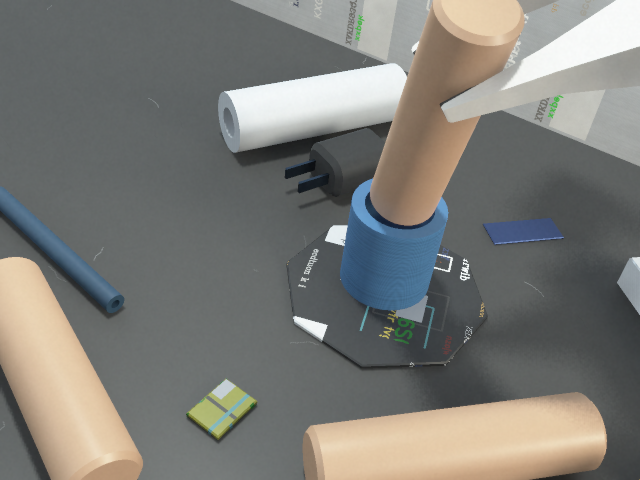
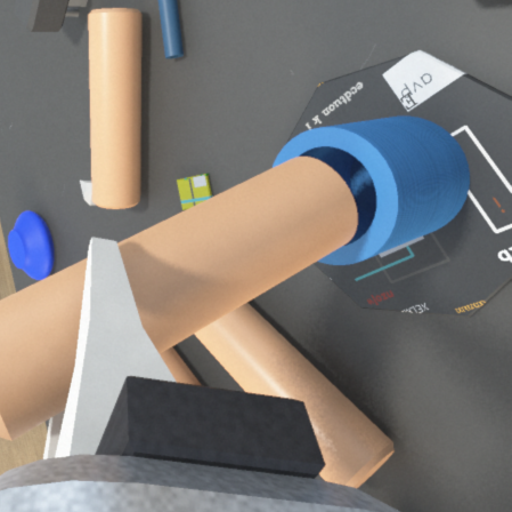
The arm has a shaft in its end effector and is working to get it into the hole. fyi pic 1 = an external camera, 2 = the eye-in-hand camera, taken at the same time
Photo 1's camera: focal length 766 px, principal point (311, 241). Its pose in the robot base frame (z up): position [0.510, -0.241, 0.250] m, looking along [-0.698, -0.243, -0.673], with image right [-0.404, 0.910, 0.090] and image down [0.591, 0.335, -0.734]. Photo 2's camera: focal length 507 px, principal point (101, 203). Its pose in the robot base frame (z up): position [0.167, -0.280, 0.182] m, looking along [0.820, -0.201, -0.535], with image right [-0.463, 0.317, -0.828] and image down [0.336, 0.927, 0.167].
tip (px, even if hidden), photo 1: (402, 198)
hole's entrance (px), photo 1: (400, 205)
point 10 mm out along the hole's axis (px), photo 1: (404, 187)
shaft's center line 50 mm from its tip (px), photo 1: (432, 124)
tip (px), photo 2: (319, 199)
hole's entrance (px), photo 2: (326, 197)
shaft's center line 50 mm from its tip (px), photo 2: (181, 274)
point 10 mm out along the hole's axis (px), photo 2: (305, 202)
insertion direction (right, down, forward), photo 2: [0.83, -0.17, 0.54]
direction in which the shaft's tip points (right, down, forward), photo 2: [0.86, -0.39, 0.33]
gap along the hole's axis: 3.8 mm
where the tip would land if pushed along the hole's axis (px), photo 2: (327, 197)
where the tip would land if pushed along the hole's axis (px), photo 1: (400, 205)

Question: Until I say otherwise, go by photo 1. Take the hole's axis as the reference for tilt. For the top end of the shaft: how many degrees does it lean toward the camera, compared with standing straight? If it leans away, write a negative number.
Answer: +16°

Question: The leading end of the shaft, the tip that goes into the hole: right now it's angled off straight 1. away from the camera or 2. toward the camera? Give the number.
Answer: 1

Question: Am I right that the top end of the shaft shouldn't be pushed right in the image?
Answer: Yes

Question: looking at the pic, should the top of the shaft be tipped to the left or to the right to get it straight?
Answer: left

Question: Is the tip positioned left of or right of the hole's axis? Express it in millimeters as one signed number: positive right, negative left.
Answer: 0.3

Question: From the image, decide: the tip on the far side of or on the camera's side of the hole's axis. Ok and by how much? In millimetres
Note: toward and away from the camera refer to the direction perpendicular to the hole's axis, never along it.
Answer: far side, 0.1 mm
